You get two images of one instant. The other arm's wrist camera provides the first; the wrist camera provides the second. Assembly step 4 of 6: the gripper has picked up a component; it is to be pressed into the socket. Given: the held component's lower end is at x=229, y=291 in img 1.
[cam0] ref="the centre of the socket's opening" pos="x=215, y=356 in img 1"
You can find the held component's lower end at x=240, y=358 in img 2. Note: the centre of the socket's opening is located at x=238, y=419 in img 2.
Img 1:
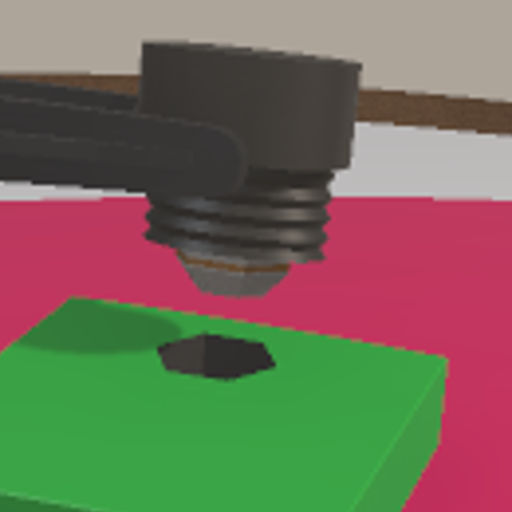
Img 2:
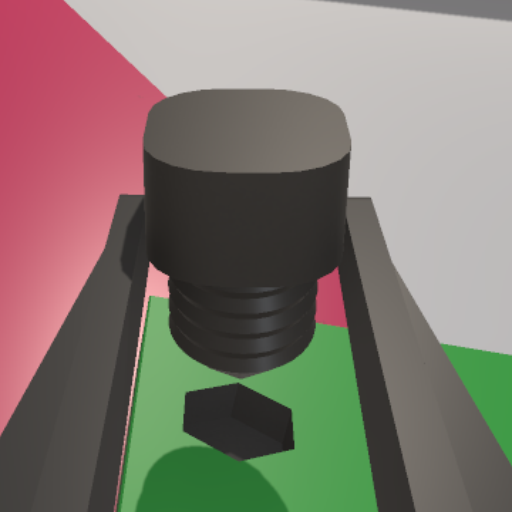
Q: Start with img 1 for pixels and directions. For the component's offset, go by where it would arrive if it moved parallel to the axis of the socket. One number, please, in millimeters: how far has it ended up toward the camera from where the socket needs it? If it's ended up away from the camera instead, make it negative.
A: -1.4 mm
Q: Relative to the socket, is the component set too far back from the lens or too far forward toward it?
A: Too far back from the lens, 1.4 mm.
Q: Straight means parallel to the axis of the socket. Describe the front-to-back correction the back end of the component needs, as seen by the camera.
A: Leaning toward the camera
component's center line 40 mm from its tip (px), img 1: x=251, y=70
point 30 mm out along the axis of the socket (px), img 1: x=220, y=199
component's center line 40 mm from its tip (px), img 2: x=245, y=147
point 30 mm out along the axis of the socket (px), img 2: x=272, y=279
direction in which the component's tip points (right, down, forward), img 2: [0.01, 0.87, 0.49]
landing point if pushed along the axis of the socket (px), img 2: x=228, y=413
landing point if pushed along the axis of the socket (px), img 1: x=227, y=353
